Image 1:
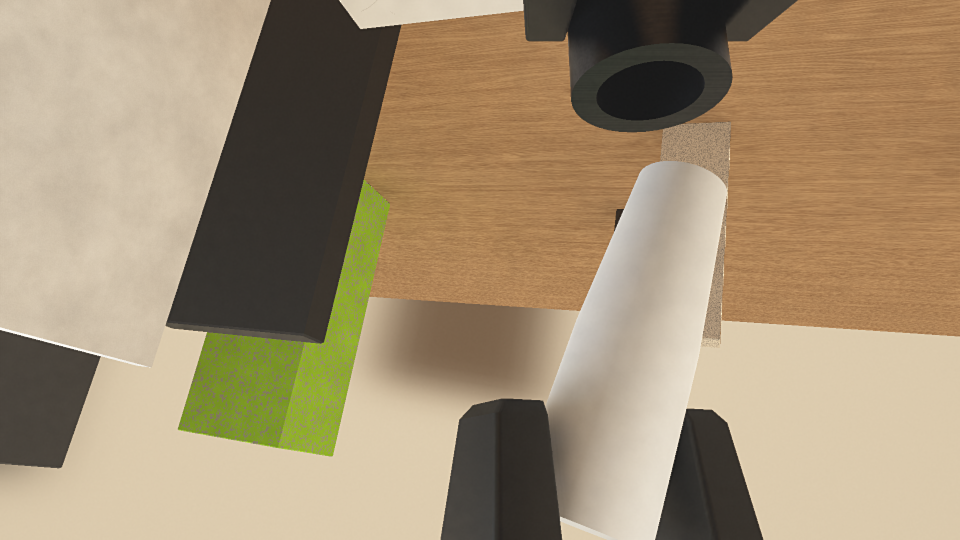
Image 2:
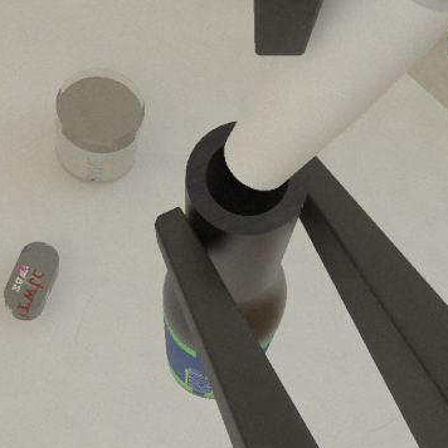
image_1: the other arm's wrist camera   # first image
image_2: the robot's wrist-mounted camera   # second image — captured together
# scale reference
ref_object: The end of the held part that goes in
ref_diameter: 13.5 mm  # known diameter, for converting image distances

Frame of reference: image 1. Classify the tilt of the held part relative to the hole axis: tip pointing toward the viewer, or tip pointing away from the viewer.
away
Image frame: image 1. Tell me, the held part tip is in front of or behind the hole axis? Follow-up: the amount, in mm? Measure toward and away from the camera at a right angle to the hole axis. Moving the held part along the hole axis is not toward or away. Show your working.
Image 1: tip at (681, 186), hole at (649, 92)
Image 2: tip at (257, 158), hole at (247, 176)
Let g be the gap along the axis, d the offset away from image 1's camera, and s the offset to the right in image 1
s ≈ 2.7 mm
In image 1 it looks 11.4 mm out along the axis: 0.85 g + 0.53 d - 0.01 s = 11.4
In image 2 it looks 0.9 mm across the axis (right is positive): -0.82 d - 0.58 s = 0.9
Solving: g = 15.3 mm, d = -3.0 mm
=> 3.0 mm in front
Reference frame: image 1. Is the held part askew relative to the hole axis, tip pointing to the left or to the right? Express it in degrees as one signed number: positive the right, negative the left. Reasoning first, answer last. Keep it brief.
Tip at (681, 186)
30 mm back along its center line: (609, 426)
If it were straight, that would be at (709, 446)
The difference has a component of 95.5 px to the left
At about 9.86 px/mm, that's 95.5 / 9.86 = 9.7 mm
Its back end leans asin(9.7 / 30) = 19° that way, so its tip points to the right
=> +19
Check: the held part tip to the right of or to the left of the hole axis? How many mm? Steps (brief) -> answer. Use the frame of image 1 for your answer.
Tip at (681, 186), hole at (649, 92)
Gap along the axis ≈ 15.3 mm
Pushed straight in, it lands at (670, 76)
Its miss has a component of 22.1 px to the right
Scale that way ≈ 8.09 px/mm
Offset = 22.1 / 8.09 = 2.7 mm
=> 2.7 mm right
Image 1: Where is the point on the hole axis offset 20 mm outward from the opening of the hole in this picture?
(662, 234)
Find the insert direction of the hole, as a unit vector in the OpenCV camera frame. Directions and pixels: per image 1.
[0.00, -0.95, 0.30]
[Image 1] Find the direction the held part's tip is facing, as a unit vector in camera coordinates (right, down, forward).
[0.35, -0.88, 0.33]
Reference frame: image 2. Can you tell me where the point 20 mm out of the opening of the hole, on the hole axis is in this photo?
(258, 117)
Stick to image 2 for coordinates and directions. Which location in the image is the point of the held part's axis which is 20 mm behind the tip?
(325, 75)
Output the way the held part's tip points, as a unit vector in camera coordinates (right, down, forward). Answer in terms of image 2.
[-0.33, 0.32, 0.89]
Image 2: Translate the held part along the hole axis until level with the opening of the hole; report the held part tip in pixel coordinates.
(248, 199)
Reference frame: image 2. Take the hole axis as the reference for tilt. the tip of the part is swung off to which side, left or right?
left
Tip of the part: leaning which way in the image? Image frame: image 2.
Left
